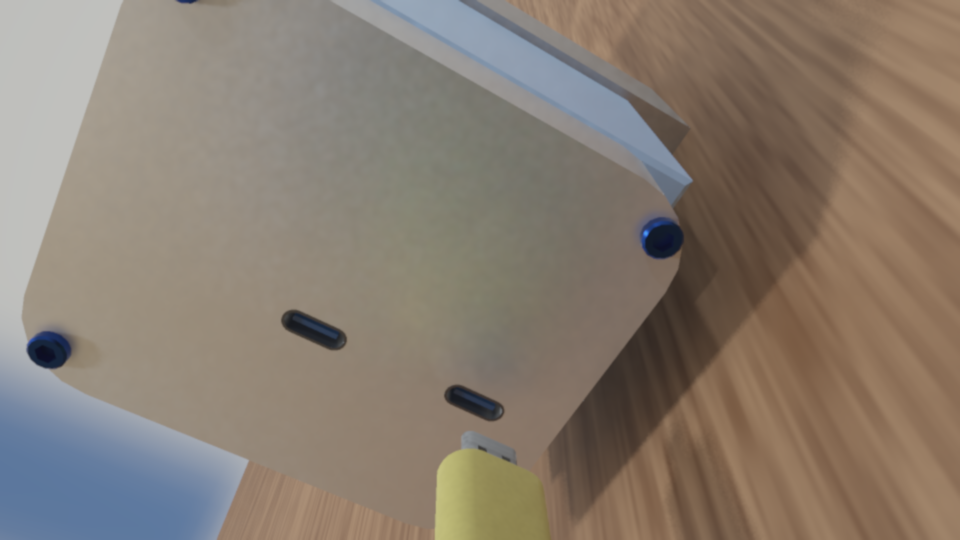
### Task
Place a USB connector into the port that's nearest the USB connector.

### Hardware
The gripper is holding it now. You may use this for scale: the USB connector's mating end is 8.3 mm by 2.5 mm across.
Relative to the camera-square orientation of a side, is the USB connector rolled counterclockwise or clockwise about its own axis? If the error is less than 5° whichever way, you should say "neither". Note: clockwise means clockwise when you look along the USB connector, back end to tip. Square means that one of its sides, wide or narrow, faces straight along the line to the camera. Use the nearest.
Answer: clockwise
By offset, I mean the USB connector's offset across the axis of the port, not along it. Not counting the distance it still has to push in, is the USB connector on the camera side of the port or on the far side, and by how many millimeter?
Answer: On the far side, 1 mm.
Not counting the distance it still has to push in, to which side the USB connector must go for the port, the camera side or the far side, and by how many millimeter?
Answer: To the camera side, 1 mm.
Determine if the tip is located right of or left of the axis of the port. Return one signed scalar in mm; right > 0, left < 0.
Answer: 2
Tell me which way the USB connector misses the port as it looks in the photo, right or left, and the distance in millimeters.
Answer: Right, 2 millimeters
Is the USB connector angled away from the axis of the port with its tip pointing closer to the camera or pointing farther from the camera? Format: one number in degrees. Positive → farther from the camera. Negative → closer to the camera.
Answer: -0.2
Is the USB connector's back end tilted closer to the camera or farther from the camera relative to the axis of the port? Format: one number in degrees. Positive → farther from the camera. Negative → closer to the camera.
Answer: 0.2
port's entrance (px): [474, 403]
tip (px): [488, 444]
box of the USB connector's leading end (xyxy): [461, 429, 515, 459]
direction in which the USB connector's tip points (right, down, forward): [-0.02, -0.45, 0.89]
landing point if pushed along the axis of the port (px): [487, 408]
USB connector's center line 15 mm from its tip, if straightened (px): [491, 526]
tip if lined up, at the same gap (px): [474, 439]
